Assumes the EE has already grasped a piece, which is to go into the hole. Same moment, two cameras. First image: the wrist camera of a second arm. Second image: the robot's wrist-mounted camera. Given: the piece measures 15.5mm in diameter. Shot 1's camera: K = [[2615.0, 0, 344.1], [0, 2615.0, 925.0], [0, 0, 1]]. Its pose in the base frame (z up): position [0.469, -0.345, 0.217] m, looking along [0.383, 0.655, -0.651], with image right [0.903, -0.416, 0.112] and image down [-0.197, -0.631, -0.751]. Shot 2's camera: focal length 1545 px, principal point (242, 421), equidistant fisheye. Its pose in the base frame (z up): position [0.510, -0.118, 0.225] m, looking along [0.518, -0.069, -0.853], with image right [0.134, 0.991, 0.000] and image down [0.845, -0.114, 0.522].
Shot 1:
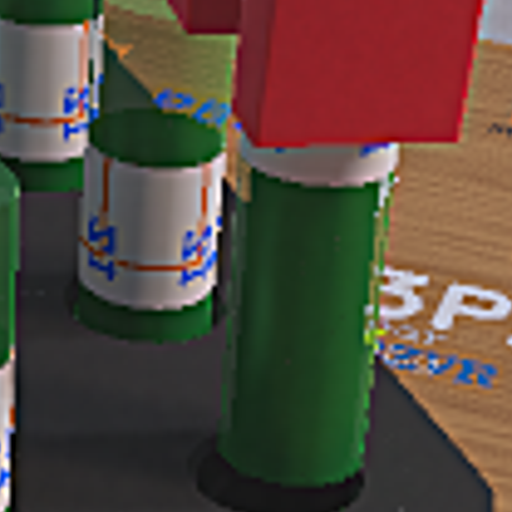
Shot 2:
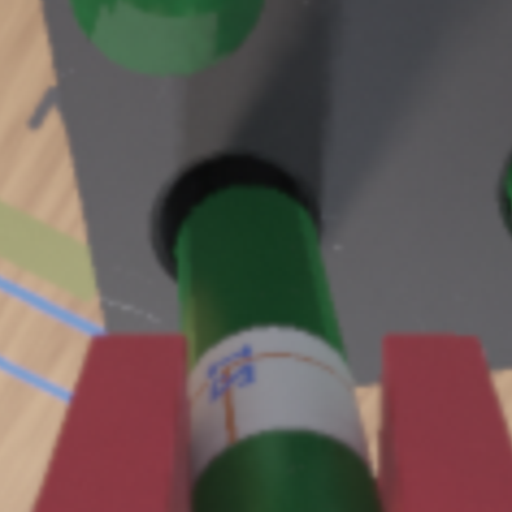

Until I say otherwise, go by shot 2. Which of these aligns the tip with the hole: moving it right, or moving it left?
Left
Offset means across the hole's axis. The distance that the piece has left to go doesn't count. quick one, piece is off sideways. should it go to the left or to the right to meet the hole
to the left
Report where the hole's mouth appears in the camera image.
(235, 228)
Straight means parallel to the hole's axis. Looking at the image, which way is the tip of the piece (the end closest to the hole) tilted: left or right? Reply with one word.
left
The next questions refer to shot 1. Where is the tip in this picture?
(289, 458)
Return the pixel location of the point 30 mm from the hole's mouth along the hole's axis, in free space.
(304, 212)
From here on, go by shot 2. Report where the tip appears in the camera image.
(247, 247)
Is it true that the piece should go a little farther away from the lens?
No
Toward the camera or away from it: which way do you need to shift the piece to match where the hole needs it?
Toward
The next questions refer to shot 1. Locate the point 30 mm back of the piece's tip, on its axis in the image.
(314, 190)
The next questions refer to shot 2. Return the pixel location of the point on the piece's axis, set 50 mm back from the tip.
(284, 504)
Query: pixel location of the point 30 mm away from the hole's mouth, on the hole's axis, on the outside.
(234, 361)
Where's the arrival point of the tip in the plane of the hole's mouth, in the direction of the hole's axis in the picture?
(247, 244)
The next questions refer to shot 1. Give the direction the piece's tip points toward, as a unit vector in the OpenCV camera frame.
[-0.09, 0.79, 0.61]
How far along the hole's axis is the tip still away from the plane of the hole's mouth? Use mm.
0.9 mm
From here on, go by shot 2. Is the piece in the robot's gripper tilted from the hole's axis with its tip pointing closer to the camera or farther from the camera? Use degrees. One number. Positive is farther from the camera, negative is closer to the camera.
0
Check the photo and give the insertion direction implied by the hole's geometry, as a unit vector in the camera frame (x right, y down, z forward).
[0.00, -0.52, 0.85]
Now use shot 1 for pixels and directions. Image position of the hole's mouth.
(275, 473)
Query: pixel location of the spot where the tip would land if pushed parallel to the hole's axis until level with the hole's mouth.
(289, 465)
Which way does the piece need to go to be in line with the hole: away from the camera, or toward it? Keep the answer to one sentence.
It needs to go toward the camera.
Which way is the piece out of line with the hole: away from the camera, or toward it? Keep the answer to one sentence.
It is out of line away from the camera.
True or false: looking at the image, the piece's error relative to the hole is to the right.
True
